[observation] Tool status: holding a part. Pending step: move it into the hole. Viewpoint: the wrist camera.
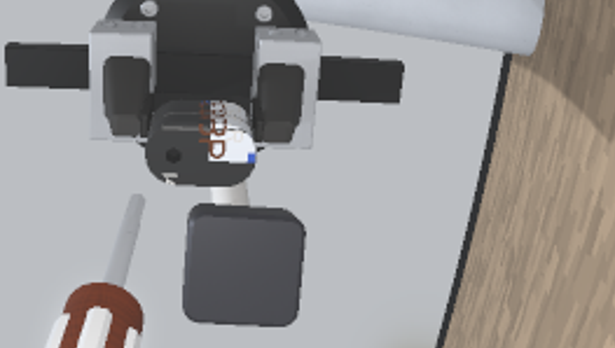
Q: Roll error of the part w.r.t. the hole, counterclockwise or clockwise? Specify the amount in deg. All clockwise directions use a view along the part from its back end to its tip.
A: Can't tell exactly from this view: probably between 36° clockwise and 3° counterclockwise. A closer look or another angle would help.
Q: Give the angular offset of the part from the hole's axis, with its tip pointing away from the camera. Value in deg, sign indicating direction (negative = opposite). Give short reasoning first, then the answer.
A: Tip at (137, 200)
30 mm back along its center line: (113, 284)
If it were straight, that would be at (119, 287)
The difference has a component of 1.5 px towards the camera
At about 5.23 px/mm, that's 1.5 / 5.23 = 0.3 mm
Its back end leans asin(0.3 / 30) = 1° that way, so its tip points away from the camera
Answer: 1
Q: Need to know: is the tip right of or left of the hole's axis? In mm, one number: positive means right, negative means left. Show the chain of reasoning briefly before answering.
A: Tip at (137, 200), hole at (173, 155)
Gap along the axis ≈ 26.1 mm
Pushed straight in, it lands at (148, 148)
Its miss has a component of 25.6 px left
Scale that way ≈ 4.4 px/mm
Offset = 25.6 / 4.4 = 5.8 mm
Answer: -5.8
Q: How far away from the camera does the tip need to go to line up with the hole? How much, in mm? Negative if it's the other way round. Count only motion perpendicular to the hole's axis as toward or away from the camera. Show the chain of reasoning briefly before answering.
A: Tip at (137, 200), hole at (173, 155)
Gap along the axis ≈ 26.1 mm
Pushed straight in, it lands at (148, 148)
Its miss has a component of 2.7 px towards the camera
Scale that way ≈ 4.04 px/mm
Offset = 2.7 / 4.04 = 0.7 mm
Answer: 0.7
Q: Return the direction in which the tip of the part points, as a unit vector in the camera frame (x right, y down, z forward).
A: [0.00, -0.34, 0.94]
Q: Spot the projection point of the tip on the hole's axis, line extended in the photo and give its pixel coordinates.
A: (166, 208)
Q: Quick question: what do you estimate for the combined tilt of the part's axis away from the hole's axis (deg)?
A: 2°
